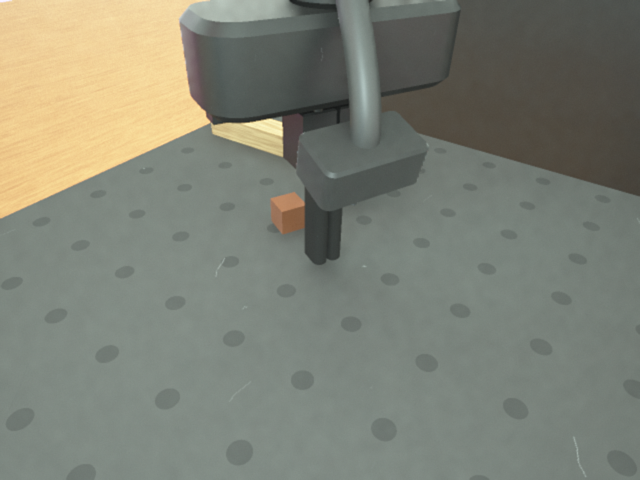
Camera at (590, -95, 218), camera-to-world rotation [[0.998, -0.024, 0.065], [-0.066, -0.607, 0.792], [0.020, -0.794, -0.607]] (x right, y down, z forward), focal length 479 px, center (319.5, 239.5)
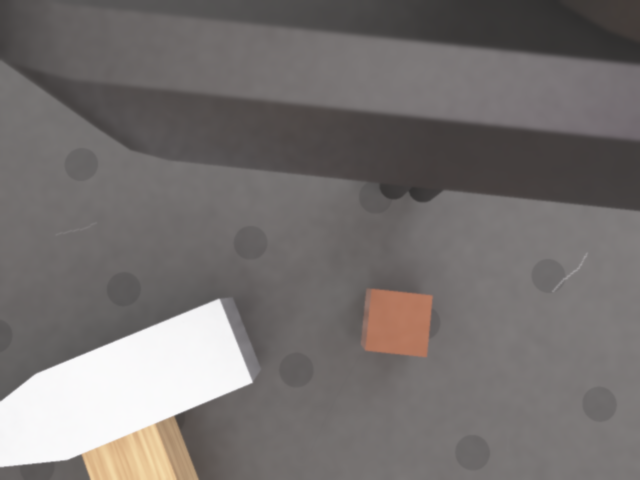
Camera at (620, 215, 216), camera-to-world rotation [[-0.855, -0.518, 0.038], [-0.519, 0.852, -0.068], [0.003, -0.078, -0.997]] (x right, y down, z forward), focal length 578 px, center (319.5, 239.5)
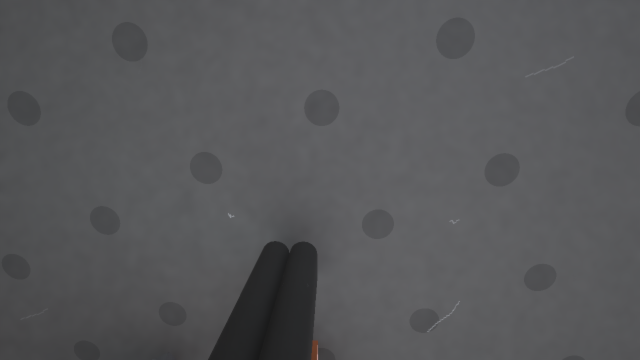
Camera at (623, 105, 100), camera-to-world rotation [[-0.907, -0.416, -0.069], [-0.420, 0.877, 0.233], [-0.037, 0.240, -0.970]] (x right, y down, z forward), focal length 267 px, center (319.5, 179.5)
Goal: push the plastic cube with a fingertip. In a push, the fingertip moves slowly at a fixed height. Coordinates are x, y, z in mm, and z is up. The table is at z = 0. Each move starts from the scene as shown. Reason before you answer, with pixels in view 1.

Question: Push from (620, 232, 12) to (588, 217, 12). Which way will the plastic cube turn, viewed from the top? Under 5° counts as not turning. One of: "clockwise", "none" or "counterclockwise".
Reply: Center of mass: (288, 213)
Path: (325, 196) to (285, 207)
Looking along the push, its line passes 6 mm right of the center of mass.
Pushing on the right turns it counterclockwise.
Answer: counterclockwise

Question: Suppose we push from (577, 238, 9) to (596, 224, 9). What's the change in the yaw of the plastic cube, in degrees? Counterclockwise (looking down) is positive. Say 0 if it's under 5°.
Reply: Center of mass: (288, 213)
Path: (271, 196) to (296, 205)
Looking along the push, its line passes 14 mm left of the center of mass.
Pushing on the left turns it clockwise.
Answer: -28

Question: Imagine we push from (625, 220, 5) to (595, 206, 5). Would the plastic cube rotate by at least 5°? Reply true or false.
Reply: Center of mass: (288, 213)
Path: (332, 212) to (295, 223)
Looking along the push, its line passes 7 mm left of the center of mass.
Pushing on the left turns it clockwise.
Answer: true

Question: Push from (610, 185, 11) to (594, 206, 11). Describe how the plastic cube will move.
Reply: Center of mass: (288, 213)
Path: (316, 232) to (294, 216)
The line of the push goes through the center of mass.
That leaves almost no lever to turn it.
Answer: It slides along with almost no turn.

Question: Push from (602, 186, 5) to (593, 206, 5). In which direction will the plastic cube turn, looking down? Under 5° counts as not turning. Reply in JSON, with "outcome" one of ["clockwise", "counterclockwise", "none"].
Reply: Center of mass: (288, 213)
Path: (305, 237) to (292, 222)
The line of the push goes through the center of mass.
That leaves almost no lever to turn it.
Answer: {"outcome": "none"}

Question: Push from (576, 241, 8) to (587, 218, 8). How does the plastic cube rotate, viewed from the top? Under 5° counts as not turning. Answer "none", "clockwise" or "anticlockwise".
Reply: Center of mass: (288, 213)
Path: (271, 195) to (284, 211)
The line of the push goes through the center of mass.
That leaves almost no lever to turn it.
Answer: none
